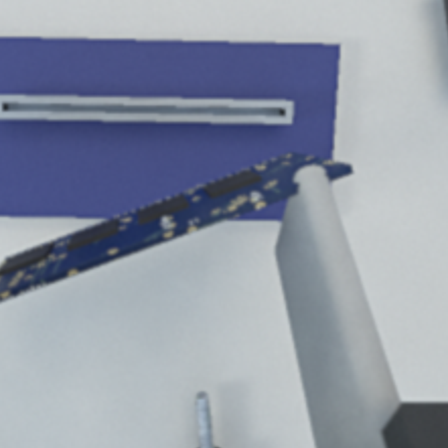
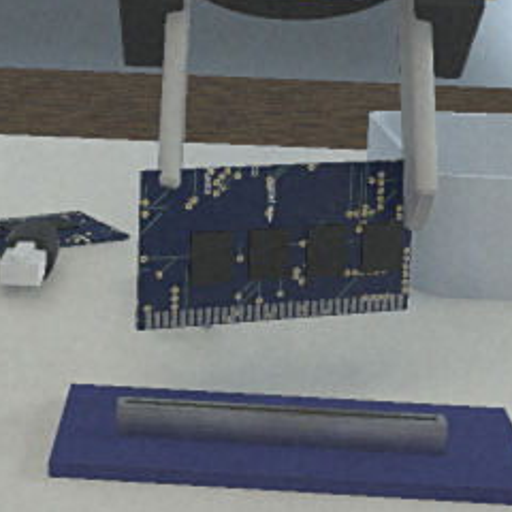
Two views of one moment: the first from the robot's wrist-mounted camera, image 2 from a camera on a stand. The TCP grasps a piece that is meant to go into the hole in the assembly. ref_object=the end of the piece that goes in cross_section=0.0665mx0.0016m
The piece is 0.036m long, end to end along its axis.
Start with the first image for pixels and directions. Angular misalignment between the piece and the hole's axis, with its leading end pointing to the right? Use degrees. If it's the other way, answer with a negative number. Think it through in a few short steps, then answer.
Leading end at [148, 207]
30 mm back along its center line: [153, 234]
If it were straight, that would be at [152, 235]
The difference has a component of 1.1 px to the right
At about 5.91 px/mm, that's 1.1 / 5.91 = 0.2 mm
Its tail end leans asin(0.2 / 30) = 0° that way
=> 0
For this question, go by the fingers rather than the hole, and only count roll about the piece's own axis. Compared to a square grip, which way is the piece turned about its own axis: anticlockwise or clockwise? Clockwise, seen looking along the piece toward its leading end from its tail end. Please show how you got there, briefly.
Across its leading end, its midline runs from [12, 257] to [286, 156]
Square in the fingers, that would run from [1, 205] to [293, 209]
So it's rolled about 21° anticlockwise
=> Anticlockwise
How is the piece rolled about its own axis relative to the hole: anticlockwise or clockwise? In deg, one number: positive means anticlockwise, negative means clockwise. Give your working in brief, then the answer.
Across its leading end, its midline runs from [12, 257] to [286, 156]
Matched to the hole, that would run from [1, 205] to [293, 209]
So it's rolled about 21° anticlockwise
=> 21
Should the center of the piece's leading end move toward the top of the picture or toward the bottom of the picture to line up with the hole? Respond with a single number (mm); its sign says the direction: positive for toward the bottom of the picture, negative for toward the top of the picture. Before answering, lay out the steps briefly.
Leading end at [148, 207], hole at [144, 109]
Gap along the axis ≈ 13.3 mm
Pushed straight in, it lands at [147, 199]
Its miss has a component of 89.6 px toward the bottom of the picture
Scale that way ≈ 4.19 px/mm
Offset = 89.6 / 4.19 = 21.4 mm
=> -21.4
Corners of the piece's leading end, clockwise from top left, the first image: [11, 254], [285, 153], [287, 160], [14, 261]
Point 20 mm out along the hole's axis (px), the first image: [146, 108]
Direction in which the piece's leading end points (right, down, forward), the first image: [-0.02, -0.15, 0.99]
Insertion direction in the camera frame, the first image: [-0.02, -0.15, 0.99]
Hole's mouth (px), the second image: [280, 410]
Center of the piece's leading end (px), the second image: [275, 319]
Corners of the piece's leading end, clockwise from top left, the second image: [140, 328], [399, 308], [402, 310], [143, 330]
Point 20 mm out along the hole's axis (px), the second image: [285, 320]
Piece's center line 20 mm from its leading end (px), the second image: [278, 233]
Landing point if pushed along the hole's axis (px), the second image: [272, 375]
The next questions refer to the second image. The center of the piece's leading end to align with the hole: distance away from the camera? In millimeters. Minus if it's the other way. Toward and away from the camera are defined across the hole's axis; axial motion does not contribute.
-21.3
